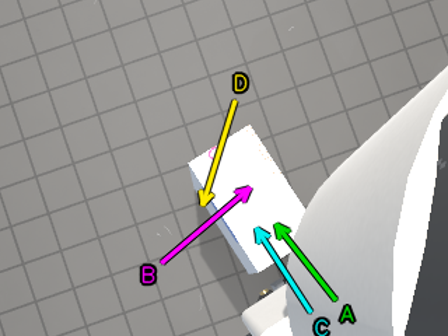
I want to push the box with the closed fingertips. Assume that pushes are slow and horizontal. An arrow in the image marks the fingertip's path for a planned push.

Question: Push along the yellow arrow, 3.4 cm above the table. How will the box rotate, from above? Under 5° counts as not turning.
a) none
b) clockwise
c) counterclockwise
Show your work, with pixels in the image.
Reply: The push goes from [234, 101] to [203, 204].
In the image, it goes mostly down.
The center of mass is at [249, 208].
The push's line passes left of the center of mass.
Pushing down, left of the center of mass, turns it counterclockwise.
Answer: c
